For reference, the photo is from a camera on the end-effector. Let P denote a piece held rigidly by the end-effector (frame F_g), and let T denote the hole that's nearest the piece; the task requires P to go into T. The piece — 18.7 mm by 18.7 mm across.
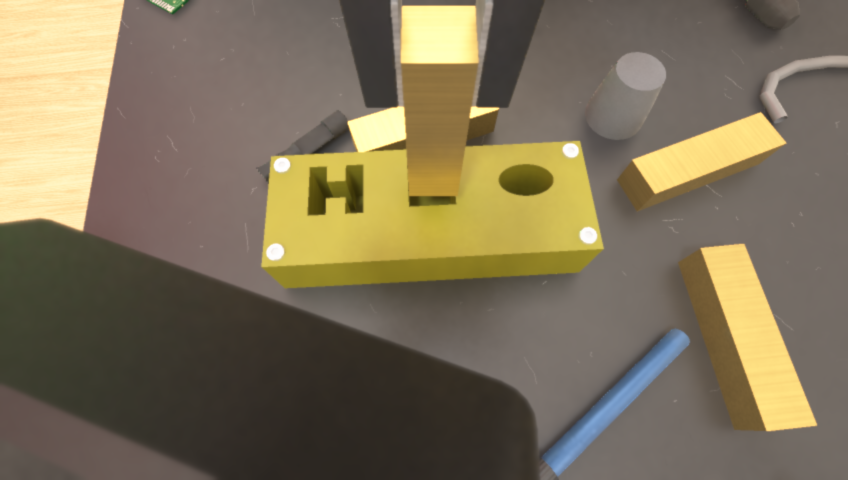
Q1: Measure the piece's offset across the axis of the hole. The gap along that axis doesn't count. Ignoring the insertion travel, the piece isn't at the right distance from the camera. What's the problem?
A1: It's too close to the camera.
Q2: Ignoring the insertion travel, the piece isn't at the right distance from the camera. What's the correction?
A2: Move it farther from the camera.
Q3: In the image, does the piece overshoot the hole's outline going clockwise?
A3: Yes.
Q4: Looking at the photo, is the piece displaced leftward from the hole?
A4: No
